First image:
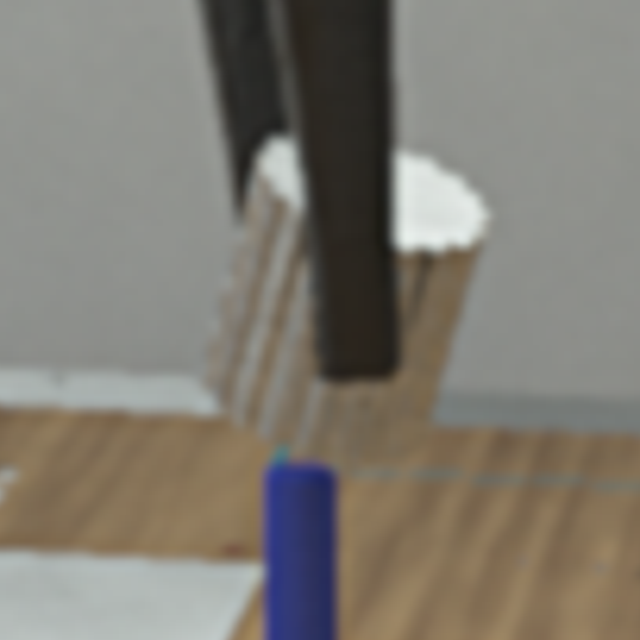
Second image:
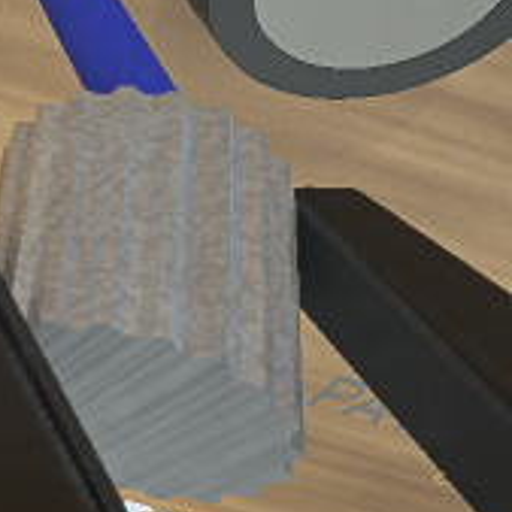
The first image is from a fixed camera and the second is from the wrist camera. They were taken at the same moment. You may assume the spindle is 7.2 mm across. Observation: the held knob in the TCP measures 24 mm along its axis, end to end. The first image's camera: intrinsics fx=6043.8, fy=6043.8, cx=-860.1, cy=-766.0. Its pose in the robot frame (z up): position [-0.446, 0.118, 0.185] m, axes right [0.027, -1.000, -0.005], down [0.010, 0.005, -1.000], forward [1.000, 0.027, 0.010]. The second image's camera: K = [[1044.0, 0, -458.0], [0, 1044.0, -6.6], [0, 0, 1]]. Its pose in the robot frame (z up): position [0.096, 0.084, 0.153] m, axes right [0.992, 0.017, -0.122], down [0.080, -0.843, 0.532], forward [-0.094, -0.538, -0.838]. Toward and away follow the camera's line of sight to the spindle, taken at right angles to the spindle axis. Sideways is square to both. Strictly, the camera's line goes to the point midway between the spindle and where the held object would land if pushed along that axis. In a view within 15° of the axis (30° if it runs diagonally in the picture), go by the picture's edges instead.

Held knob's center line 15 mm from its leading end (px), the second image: (127, 319)
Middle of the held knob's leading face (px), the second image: (139, 177)
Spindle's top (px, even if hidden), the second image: (151, 127)
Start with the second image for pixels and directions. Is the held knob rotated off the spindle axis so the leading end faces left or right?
Right
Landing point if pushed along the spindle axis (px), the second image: (115, 130)
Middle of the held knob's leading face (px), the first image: (312, 405)
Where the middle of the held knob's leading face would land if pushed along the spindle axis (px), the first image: (313, 471)
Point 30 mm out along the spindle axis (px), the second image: (311, 408)
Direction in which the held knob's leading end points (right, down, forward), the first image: [-0.18, 0.93, 0.31]
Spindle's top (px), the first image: (300, 465)
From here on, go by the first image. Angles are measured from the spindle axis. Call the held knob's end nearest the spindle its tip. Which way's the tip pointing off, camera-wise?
Away from the camera.
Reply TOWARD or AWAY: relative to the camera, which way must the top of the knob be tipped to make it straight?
AWAY
